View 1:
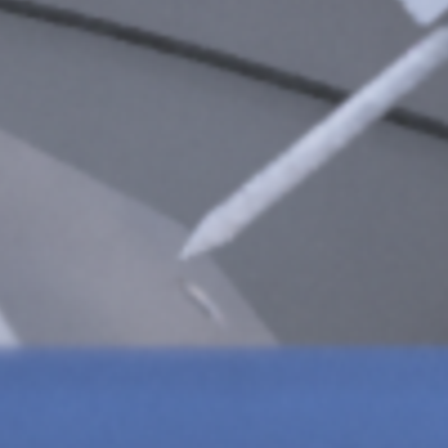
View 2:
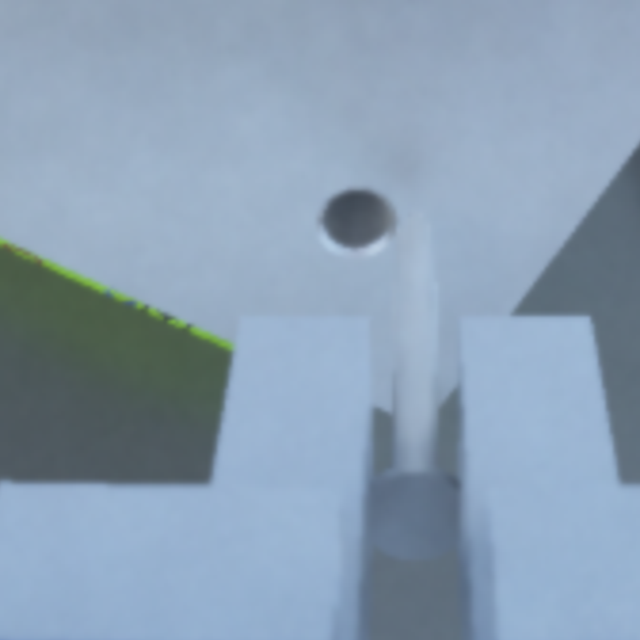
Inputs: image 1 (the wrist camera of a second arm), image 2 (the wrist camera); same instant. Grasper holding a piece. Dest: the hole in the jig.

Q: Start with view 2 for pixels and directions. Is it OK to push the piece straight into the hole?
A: No. Tilt the piece's tail end 5° to the right and 6° away from the viewer, pivoting on its leading end. Move the piece 5.0 mm to the left and 1.2 mm away from the viewer. Then slide it straight in.
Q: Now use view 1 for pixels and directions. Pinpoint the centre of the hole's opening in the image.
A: (202, 303)
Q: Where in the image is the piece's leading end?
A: (178, 259)
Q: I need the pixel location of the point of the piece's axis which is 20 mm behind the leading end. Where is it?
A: (332, 134)
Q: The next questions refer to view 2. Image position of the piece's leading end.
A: (415, 212)
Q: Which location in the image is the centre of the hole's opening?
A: (357, 223)
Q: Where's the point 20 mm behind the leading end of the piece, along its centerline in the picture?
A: (415, 327)
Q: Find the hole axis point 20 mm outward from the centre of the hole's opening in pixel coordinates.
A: (378, 358)
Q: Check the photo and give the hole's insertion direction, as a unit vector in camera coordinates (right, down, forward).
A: [-0.11, -0.51, 0.85]
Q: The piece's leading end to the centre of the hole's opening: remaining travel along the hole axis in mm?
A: 1.9 mm
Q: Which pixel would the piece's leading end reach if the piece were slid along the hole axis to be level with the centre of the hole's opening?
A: (412, 200)
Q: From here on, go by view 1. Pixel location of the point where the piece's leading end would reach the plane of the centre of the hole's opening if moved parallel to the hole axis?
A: (165, 272)
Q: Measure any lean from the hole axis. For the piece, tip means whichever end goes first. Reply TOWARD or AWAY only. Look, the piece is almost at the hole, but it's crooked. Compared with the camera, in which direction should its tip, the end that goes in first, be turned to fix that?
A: TOWARD
